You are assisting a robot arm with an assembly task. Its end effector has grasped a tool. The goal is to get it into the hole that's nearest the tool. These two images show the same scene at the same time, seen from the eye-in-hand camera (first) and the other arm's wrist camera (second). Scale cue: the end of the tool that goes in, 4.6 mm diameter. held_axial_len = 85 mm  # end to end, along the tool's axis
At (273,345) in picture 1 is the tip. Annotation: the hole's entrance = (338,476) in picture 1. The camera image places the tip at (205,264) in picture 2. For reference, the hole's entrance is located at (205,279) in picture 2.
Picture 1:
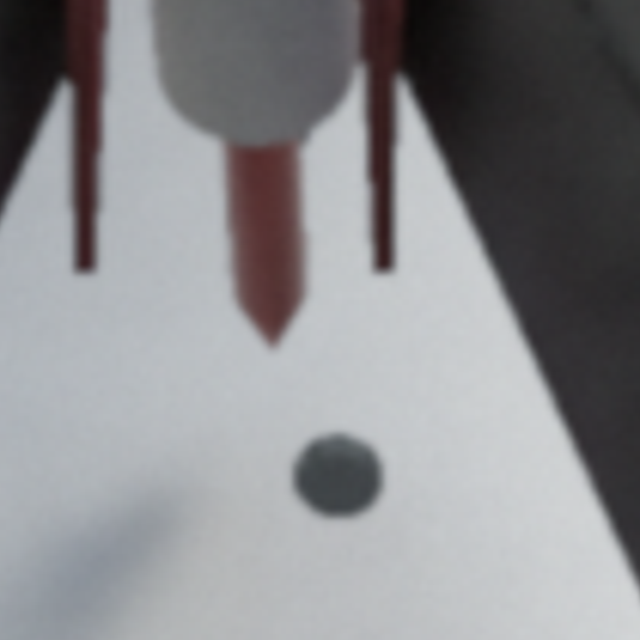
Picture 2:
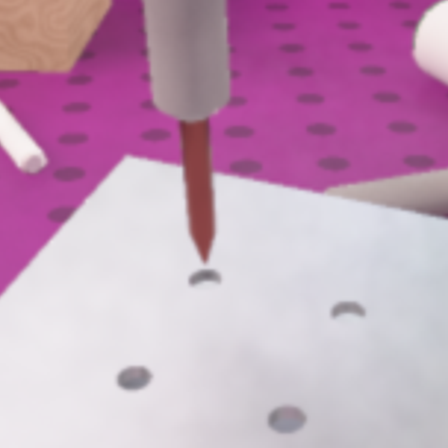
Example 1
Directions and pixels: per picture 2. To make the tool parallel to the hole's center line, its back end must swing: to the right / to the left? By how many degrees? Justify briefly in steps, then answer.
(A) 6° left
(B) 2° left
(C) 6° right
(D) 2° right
Tip at (205,264)
30 mm back along its center line: (192,106)
If it were straight, that would be at (186,104)
The difference has a component of 5.8 px to the right
At about 6.88 px/mm, that's 5.8 / 6.88 = 0.8 mm
Its back end leans asin(0.8 / 30) = 2° that way, so its tip points to the left
So: B

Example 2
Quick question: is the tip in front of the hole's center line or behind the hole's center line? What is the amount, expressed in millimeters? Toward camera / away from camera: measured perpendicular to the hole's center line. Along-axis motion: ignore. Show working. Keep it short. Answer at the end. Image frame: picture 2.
Picture 2: tip at (205,264), hole at (205,279)
Picture 1: tip at (273,345), hole at (338,476)
Let g be the gap along the axis, d the offset away from picture 2's camera, and s the offset to the right in picture 2
s ≈ 0.3 mm
In picture 2 it looks 2.4 mm out along the axis: 0.78 g + 0.63 d = 2.4
In picture 1 it looks 7.5 mm out along the axis: 0.45 g - 0.66 d - 0.6 s = 7.5
Solving: g = 8.0 mm, d = -6.2 mm
So: 6.2 mm in front

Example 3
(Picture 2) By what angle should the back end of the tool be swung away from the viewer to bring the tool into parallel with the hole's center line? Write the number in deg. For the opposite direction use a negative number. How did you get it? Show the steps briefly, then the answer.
Tip at (205,264)
30 mm back along its center line: (192,106)
If it were straight, that would be at (186,104)
The difference has a component of 2.3 px toward the viewer
At about 3.47 px/mm, that's 2.3 / 3.47 = 0.7 mm
Its back end leans asin(0.7 / 30) = 1° that way, so its tip points away from the viewer
So: 1

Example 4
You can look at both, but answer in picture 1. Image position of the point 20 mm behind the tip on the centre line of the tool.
(263,171)

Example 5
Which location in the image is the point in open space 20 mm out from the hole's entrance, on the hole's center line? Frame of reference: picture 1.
(345,313)

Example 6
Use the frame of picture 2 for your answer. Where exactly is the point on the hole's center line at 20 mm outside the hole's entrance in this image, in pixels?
(193,182)

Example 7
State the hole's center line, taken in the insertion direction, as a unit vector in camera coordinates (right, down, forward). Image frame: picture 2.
[0.07, 0.76, 0.64]

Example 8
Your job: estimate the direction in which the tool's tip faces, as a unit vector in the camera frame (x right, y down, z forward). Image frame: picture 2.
[0.04, 0.75, 0.66]

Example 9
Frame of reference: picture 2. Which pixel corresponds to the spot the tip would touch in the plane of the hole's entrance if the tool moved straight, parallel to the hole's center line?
(209,302)

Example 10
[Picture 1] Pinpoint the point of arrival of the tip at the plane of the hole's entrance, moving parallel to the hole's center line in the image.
(272,409)

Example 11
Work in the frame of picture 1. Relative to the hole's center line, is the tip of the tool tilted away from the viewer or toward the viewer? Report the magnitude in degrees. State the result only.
0°

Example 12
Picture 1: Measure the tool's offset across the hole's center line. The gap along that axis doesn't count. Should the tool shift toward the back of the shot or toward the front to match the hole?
Toward the front

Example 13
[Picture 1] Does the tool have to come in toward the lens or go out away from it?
in
